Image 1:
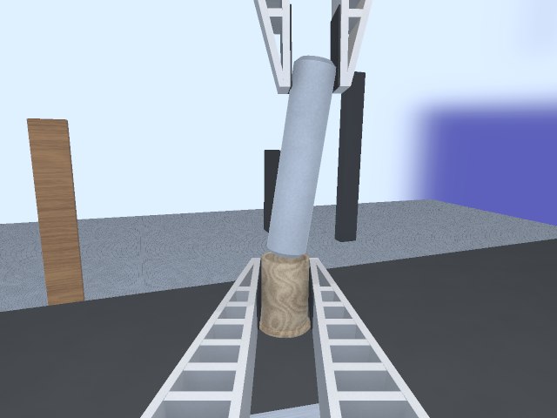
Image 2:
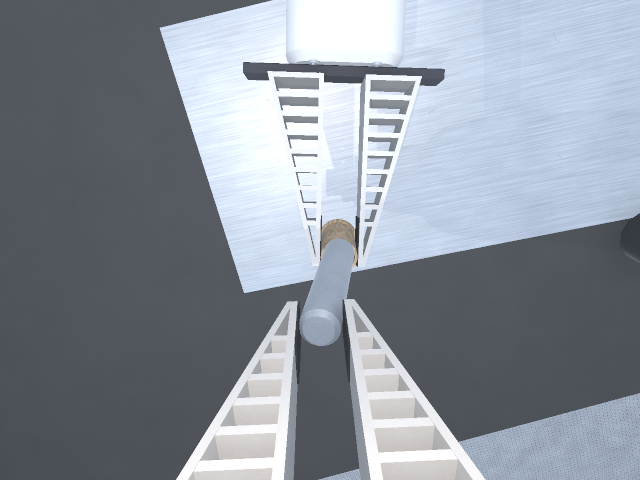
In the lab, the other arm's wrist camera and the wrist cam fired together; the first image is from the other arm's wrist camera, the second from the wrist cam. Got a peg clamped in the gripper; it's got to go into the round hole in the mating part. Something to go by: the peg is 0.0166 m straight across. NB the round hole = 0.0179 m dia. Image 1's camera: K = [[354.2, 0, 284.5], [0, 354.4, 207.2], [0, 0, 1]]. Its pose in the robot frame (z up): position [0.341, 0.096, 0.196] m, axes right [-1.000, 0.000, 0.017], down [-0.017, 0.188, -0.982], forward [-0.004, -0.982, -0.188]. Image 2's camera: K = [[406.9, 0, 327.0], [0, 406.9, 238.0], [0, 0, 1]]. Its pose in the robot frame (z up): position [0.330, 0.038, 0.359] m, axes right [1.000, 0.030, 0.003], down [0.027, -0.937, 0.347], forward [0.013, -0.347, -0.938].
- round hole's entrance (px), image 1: (285, 256)
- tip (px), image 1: (285, 253)
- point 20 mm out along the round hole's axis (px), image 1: (286, 211)
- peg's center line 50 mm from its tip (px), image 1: (304, 132)
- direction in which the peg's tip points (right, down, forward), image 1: [-0.15, 0.97, 0.17]
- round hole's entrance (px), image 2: (339, 257)
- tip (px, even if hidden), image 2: (339, 251)
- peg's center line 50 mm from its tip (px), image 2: (328, 295)
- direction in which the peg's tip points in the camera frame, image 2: [0.13, -0.36, 0.92]
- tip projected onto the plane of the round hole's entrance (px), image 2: (339, 248)
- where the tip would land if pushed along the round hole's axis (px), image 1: (285, 260)

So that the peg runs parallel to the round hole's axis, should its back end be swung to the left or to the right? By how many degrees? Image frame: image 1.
left, 7.5 deg

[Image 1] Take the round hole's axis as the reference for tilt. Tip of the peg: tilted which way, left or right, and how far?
7.5° to the left

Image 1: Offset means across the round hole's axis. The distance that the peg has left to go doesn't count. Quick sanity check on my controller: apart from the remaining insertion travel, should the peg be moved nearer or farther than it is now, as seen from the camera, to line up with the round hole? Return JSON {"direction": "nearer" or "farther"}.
{"direction": "farther"}

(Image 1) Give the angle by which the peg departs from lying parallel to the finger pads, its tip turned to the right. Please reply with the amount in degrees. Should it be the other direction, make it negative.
-9.4

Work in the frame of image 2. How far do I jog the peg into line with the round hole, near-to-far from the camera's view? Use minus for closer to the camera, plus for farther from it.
+5 mm
